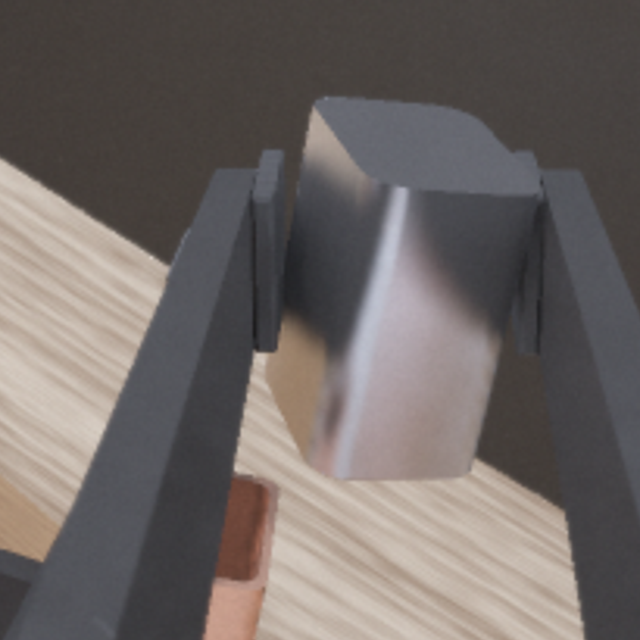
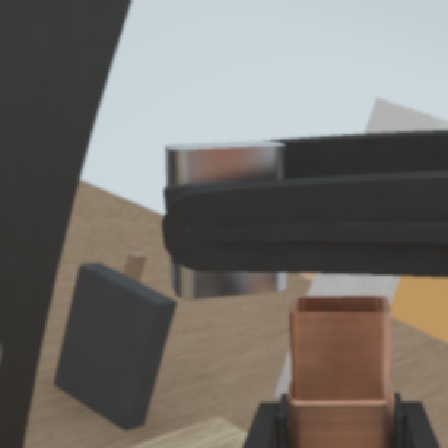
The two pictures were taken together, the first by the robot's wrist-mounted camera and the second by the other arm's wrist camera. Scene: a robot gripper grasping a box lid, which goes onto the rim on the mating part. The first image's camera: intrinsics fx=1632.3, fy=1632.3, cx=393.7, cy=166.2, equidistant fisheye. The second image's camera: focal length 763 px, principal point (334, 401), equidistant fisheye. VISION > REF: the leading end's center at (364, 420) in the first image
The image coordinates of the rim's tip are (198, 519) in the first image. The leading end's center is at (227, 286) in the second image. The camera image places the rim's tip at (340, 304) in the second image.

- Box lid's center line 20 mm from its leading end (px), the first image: (401, 251)
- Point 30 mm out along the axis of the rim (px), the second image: (339, 156)
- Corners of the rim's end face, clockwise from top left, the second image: (292, 296), (387, 295), (391, 313), (288, 313)
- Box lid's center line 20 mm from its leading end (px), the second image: (224, 198)
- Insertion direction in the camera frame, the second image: [0.01, 0.93, 0.38]
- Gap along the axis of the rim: 0.5 mm
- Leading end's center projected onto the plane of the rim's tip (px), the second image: (227, 288)
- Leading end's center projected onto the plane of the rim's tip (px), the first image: (363, 424)
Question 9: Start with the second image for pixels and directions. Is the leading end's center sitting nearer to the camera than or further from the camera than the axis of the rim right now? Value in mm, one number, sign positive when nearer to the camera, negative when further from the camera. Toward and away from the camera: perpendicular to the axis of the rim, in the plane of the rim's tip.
-17.0
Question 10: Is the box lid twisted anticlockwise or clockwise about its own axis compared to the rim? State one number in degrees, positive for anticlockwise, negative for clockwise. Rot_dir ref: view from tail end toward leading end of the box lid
18.3
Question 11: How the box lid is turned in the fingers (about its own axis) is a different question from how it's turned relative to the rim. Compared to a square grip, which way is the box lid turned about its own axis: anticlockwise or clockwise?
Anticlockwise
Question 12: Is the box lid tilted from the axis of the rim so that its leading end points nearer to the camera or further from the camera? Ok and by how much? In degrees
1.3° further
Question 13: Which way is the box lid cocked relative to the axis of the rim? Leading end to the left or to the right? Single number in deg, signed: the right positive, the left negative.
-1.1
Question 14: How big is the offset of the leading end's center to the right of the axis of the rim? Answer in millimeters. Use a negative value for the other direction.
-24.0
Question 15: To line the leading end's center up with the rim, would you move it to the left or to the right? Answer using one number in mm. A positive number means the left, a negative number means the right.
-24.0
